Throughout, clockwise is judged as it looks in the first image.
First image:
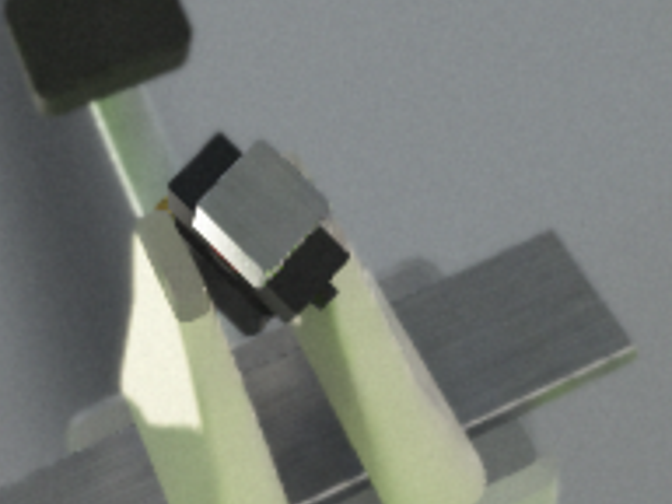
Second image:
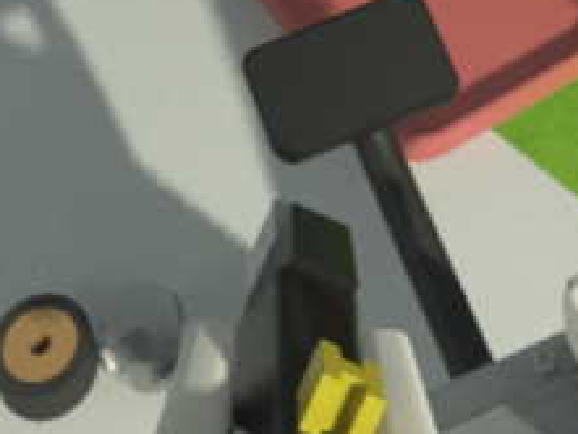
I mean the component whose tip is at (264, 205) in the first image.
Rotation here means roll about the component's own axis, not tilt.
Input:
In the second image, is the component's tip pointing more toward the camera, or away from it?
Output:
Away

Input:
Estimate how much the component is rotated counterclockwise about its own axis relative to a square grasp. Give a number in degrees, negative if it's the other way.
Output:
21

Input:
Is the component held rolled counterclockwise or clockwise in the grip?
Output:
Counterclockwise
